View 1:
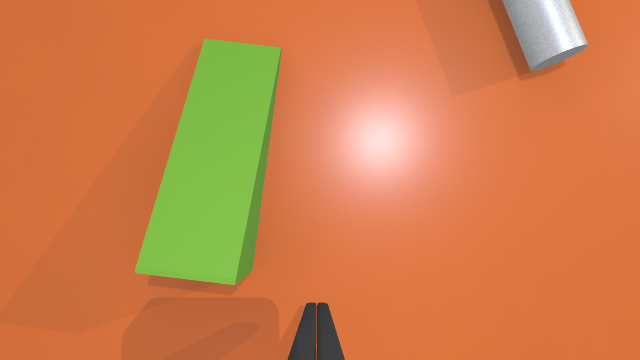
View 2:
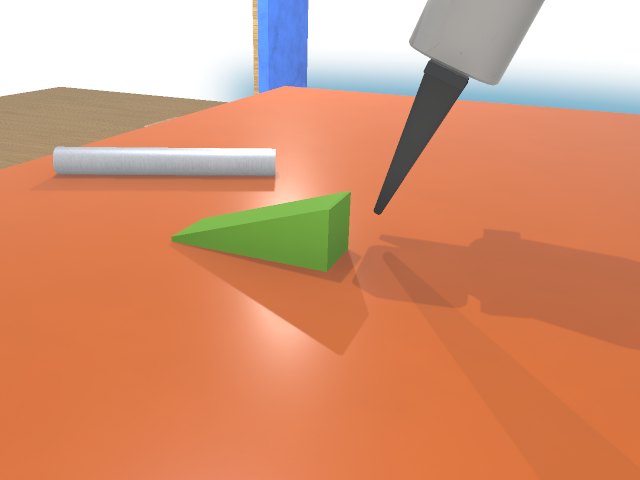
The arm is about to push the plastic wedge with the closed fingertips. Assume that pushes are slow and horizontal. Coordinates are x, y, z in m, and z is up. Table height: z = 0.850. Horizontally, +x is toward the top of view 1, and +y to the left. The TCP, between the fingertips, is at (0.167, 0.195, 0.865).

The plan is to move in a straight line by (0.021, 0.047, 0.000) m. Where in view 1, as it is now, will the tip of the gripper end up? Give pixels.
(197, 252)

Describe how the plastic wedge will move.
It slides, and turns clockwise by about 20° (seen from above).
